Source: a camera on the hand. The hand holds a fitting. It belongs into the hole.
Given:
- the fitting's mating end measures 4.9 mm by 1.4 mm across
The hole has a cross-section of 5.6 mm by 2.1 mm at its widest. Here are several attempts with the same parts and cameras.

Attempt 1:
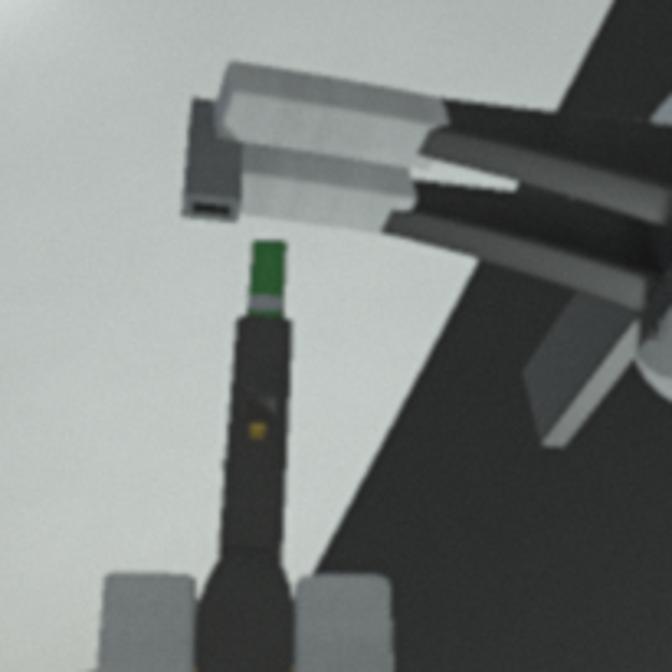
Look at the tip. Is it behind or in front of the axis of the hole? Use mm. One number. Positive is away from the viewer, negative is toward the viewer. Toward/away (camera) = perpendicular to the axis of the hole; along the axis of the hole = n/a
-1.9
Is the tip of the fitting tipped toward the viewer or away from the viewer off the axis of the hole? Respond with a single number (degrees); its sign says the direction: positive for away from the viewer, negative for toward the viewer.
-3
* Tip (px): [269, 242]

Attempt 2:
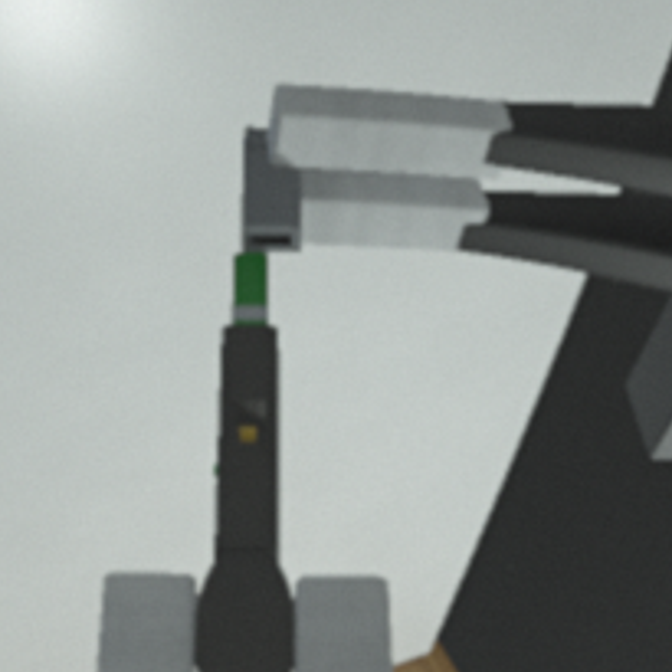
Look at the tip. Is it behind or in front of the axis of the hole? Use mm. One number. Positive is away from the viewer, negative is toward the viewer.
2.8
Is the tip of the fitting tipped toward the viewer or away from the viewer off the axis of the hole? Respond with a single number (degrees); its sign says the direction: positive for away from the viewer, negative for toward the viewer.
-2
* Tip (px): [251, 255]

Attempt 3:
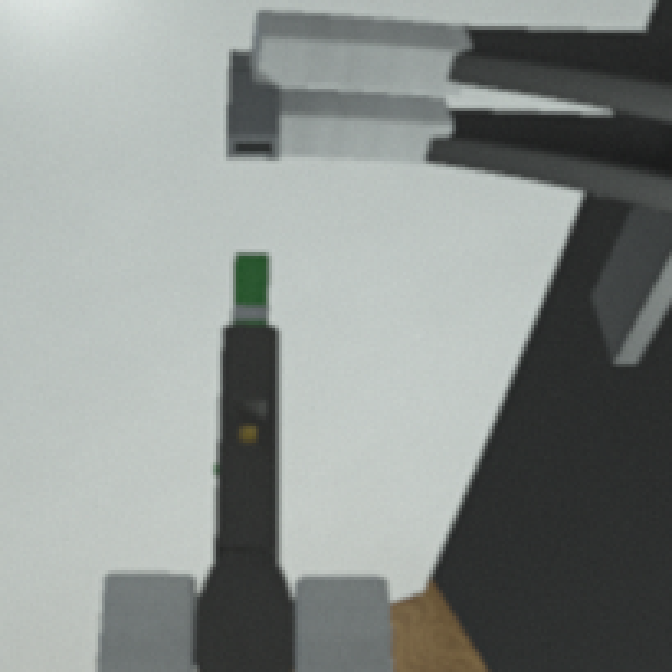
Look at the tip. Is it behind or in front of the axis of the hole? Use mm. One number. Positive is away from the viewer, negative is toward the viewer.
0.2
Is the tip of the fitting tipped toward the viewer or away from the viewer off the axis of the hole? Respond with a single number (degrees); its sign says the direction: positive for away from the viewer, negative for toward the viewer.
0
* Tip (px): [251, 254]

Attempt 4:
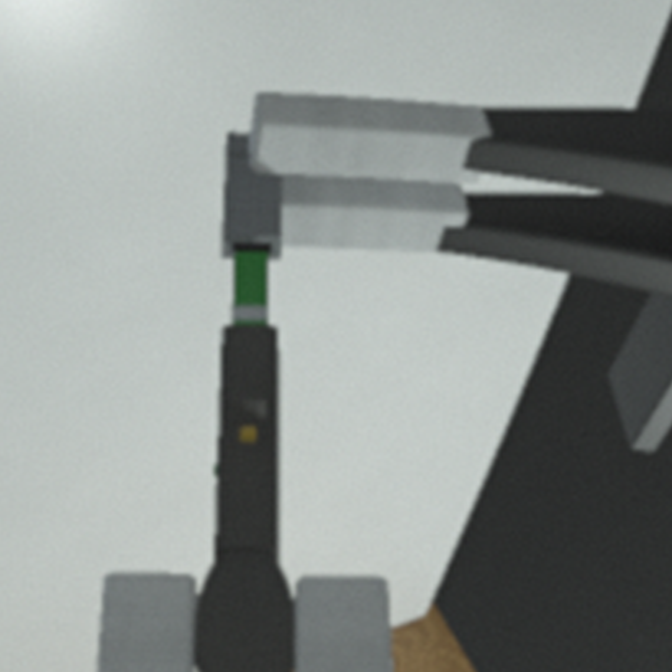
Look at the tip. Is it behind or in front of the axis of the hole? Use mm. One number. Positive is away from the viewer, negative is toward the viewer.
0.0
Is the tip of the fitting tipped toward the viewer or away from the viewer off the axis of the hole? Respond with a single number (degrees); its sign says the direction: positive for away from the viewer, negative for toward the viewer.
0
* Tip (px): [251, 255]

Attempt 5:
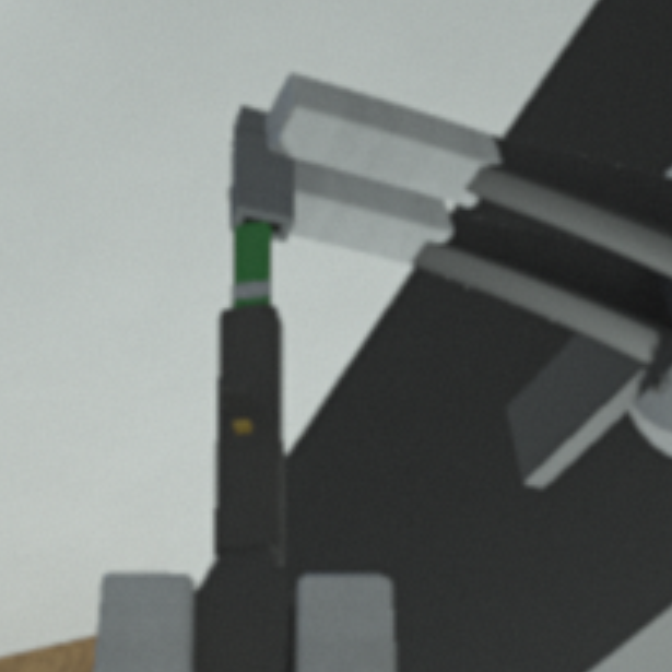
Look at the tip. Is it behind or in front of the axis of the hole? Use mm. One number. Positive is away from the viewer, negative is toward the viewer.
-2.1
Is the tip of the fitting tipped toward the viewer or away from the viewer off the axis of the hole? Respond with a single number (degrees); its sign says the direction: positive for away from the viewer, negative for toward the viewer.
-6
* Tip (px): [252, 226]

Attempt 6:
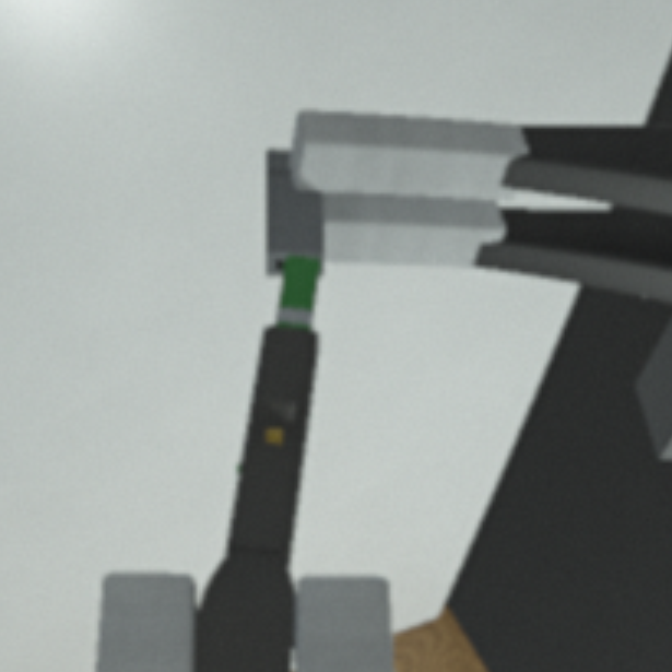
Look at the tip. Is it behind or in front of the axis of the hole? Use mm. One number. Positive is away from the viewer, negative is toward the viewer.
-2.6
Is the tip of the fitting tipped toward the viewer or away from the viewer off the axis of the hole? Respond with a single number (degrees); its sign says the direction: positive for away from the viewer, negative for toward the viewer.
1
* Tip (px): [303, 259]

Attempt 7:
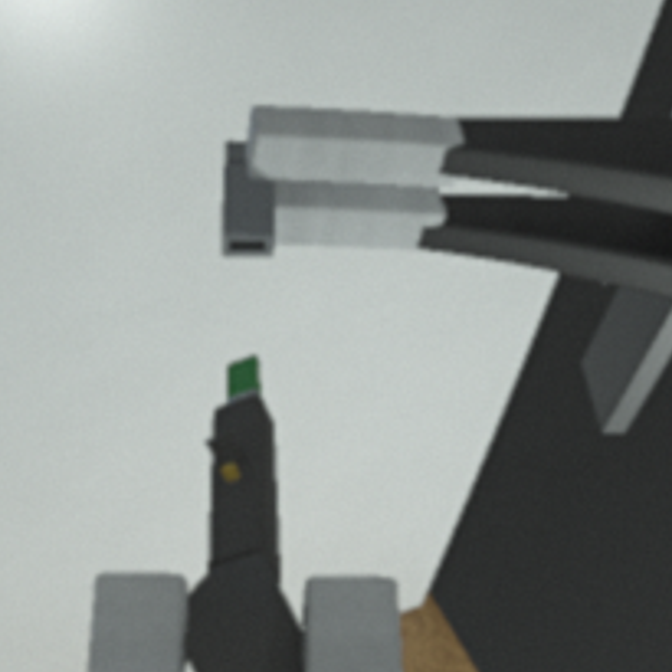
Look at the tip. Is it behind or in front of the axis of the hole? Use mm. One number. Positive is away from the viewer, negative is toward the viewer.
5.9
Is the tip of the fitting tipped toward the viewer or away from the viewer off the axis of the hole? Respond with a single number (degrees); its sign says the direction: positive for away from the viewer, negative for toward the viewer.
21
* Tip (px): [243, 361]
